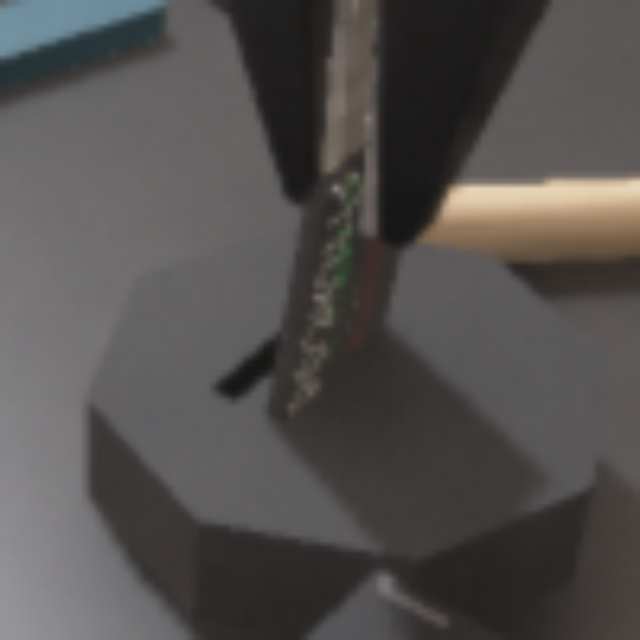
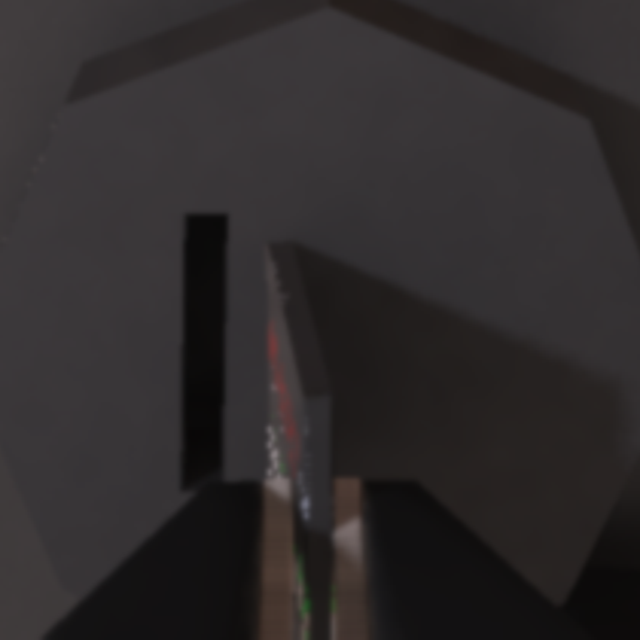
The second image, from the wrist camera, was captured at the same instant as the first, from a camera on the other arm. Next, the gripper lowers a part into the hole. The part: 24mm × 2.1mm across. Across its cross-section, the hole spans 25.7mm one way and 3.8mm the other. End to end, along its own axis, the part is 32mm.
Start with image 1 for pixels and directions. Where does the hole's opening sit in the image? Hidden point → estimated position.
[285, 342]
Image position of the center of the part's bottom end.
[327, 368]
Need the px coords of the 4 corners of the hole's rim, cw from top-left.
[209, 389], [331, 286], [357, 297], [236, 402]
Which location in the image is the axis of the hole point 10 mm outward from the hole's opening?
[290, 273]
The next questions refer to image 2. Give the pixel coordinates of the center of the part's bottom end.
[280, 372]
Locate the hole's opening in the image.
[203, 354]
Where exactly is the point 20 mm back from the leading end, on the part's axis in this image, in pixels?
[303, 478]
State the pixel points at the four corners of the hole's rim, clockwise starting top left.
[183, 212], [228, 214], [223, 492], [179, 491]
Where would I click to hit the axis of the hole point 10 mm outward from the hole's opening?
[197, 403]
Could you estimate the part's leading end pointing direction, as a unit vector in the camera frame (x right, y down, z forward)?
[-0.08, -0.18, 0.98]
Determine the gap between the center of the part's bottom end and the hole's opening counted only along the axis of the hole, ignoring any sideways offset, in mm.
0.3
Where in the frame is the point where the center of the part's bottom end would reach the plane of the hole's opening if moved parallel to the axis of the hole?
[280, 371]
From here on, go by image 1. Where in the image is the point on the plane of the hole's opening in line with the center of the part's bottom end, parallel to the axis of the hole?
[326, 369]
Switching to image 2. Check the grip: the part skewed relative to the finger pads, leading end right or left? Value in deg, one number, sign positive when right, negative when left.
-5.6
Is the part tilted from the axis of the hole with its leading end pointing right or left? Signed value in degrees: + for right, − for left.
-5.6
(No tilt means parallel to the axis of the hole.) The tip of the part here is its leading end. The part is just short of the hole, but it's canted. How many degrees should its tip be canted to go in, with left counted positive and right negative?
-5.6°
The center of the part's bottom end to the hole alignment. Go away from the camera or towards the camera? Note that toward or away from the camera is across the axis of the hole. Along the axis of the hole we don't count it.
Towards
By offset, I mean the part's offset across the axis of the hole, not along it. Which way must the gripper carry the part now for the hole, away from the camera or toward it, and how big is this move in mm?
Toward the camera, 1.0 mm.
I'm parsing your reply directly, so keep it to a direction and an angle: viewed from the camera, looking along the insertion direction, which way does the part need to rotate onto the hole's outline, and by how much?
clockwise 2.1°
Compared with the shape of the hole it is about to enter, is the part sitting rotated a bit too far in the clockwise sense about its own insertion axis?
No
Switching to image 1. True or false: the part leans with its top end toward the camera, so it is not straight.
True
